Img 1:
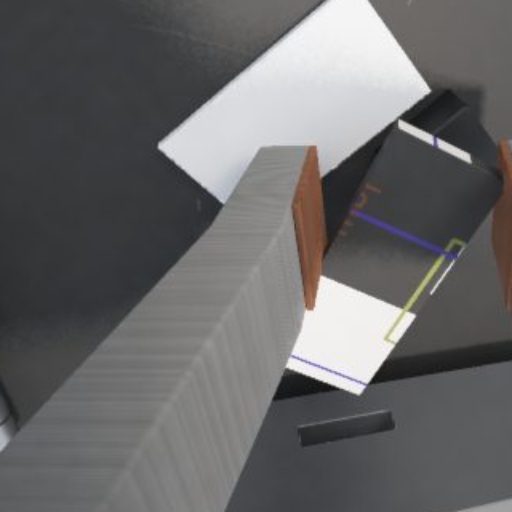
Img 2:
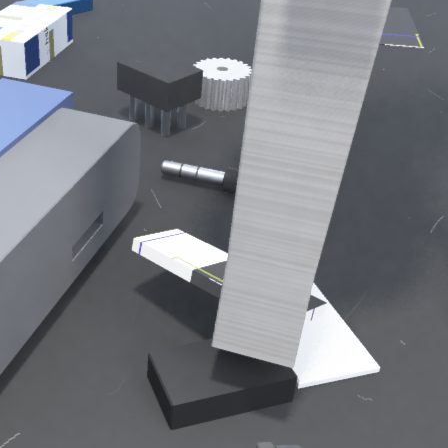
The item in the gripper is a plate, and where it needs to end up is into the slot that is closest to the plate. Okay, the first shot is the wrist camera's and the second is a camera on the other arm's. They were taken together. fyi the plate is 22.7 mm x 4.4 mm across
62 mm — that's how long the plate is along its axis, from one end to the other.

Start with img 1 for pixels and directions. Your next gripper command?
Tilt the plate's back end 23° to the left, pivoting on its tip. Turn it 18° anticlockwise, as seen from its back end. Shift the plate 8.3 mm to the right and 1.8 mm away from the viewer. Then push it straight in.

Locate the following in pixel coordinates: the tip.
(314, 370)

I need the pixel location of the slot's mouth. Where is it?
(347, 427)

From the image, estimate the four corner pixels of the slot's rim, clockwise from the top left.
(298, 426), (389, 410), (395, 428), (301, 446)

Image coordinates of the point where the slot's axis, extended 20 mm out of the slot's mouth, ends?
(350, 372)

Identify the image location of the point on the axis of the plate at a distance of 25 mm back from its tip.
(363, 294)

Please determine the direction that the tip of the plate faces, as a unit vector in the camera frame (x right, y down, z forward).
[-0.45, 0.76, 0.47]

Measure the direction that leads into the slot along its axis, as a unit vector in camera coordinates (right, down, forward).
[-0.06, 0.84, 0.54]

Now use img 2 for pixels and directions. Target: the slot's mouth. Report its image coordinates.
(88, 235)

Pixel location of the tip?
(154, 239)

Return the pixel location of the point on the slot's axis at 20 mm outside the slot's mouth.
(139, 250)

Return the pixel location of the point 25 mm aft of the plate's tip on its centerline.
(209, 267)

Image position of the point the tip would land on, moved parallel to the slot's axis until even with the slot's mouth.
(98, 223)

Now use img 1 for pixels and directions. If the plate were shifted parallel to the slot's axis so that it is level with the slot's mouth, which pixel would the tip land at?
(313, 433)

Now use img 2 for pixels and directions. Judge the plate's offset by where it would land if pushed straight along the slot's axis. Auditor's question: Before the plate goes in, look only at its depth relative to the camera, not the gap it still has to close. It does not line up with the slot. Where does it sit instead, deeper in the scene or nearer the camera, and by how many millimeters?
Deeper in the scene, 6.7 mm

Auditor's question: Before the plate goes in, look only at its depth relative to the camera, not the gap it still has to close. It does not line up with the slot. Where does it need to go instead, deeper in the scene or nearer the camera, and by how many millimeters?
Nearer the camera, 6.7 mm
